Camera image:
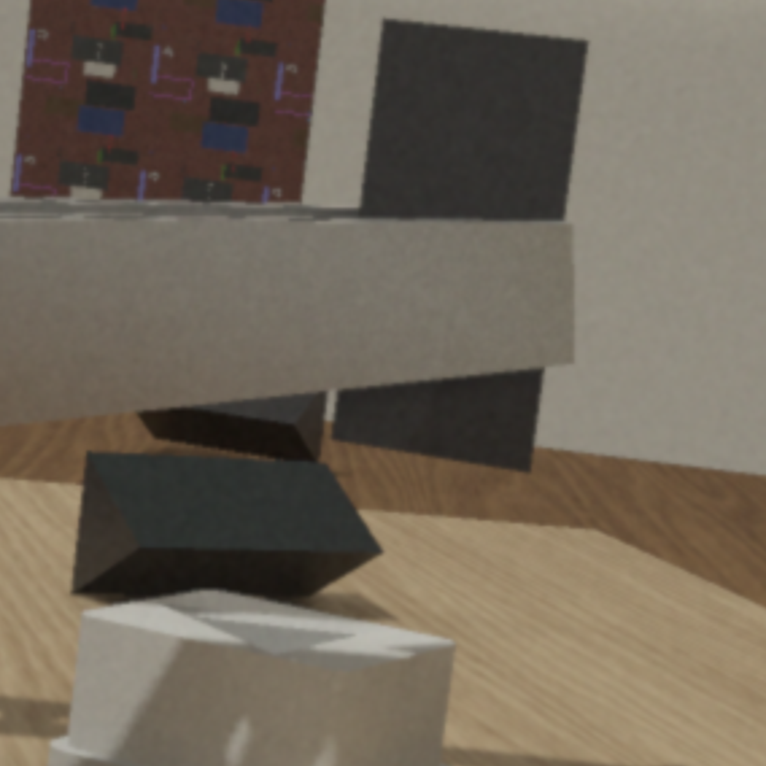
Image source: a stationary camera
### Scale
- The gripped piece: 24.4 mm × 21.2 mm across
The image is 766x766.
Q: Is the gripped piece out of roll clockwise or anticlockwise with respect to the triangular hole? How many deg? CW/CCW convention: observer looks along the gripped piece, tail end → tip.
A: anticlockwise, 35 degrees

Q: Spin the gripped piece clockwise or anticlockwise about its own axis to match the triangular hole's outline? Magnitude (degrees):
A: clockwise, 35 degrees

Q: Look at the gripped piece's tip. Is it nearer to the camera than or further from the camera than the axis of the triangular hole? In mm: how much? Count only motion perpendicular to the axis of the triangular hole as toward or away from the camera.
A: nearer, 11.3 mm

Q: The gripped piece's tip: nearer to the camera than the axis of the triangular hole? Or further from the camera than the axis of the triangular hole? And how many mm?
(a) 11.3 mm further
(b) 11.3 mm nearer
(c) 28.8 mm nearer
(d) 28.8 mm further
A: b

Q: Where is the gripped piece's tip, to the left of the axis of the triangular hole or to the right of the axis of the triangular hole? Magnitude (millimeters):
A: right, 18.3 mm
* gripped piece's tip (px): (450, 453)
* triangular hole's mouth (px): (273, 628)
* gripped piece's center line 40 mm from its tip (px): (495, 106)
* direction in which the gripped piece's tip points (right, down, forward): [-0.13, 0.98, 0.13]
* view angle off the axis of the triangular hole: 80 degrees
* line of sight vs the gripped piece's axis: 84 degrees
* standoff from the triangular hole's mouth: 25.1 mm
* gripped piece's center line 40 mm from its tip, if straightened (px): (495, 106)
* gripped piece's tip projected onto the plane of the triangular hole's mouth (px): (422, 664)
